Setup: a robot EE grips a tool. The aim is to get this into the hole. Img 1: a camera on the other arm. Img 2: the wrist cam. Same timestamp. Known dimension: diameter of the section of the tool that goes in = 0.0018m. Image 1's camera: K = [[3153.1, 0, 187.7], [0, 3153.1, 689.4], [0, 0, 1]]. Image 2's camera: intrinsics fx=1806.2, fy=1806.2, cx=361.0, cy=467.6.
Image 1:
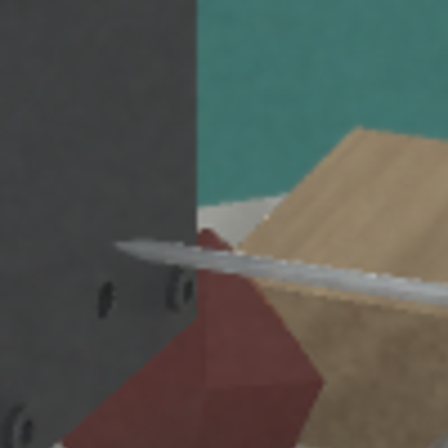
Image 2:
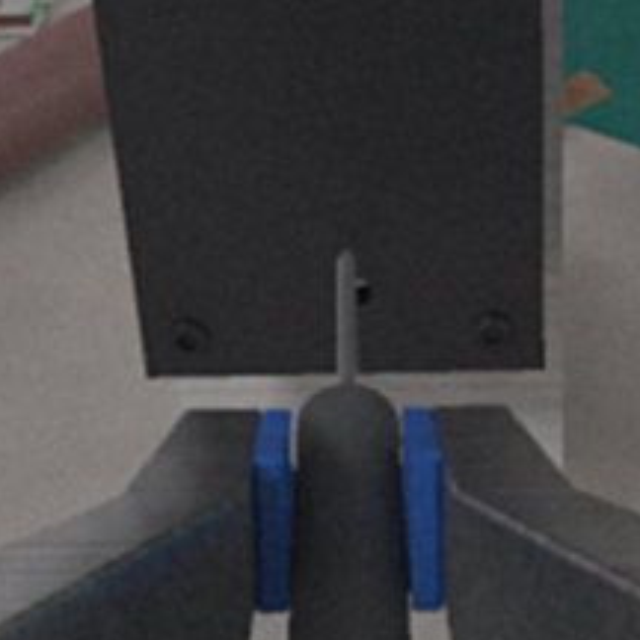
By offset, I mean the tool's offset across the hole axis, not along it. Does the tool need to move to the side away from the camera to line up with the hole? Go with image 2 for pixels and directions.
Yes

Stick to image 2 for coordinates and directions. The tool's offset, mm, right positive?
-2 mm

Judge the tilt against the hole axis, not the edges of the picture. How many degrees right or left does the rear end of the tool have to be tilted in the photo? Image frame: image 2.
4° left.

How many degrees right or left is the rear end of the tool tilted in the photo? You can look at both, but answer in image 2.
4° right.
